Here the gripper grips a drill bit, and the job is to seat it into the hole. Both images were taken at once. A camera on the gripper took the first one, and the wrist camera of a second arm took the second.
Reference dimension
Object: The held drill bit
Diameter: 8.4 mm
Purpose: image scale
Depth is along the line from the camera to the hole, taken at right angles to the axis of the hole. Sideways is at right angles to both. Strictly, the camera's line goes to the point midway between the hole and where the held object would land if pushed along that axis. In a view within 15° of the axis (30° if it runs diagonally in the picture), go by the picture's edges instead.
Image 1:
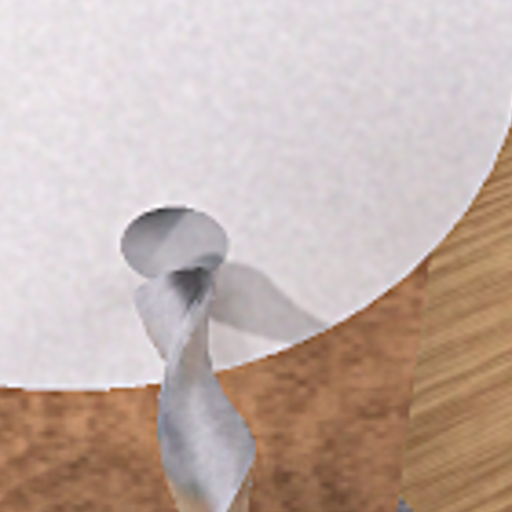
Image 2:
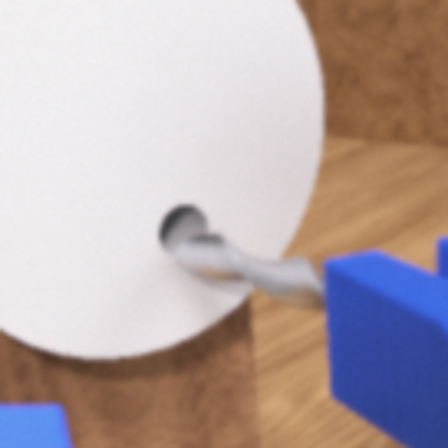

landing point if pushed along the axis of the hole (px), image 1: (174, 262)
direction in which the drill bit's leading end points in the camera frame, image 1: [-0.20, -0.68, 0.70]
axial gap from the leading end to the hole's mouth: 3.0 mm
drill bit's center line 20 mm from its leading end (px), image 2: (266, 272)
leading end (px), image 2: (192, 247)
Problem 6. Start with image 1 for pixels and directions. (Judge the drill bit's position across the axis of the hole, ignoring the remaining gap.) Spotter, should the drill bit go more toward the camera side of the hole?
Yes
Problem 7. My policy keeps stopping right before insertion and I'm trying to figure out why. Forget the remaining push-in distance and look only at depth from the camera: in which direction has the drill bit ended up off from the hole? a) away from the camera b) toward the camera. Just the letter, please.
a
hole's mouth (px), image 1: (174, 246)
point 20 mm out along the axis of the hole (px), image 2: (242, 258)
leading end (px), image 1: (174, 285)
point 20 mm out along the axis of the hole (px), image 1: (173, 407)
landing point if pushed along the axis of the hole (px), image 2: (184, 243)
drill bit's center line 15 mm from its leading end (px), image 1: (198, 404)
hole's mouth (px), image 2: (183, 231)
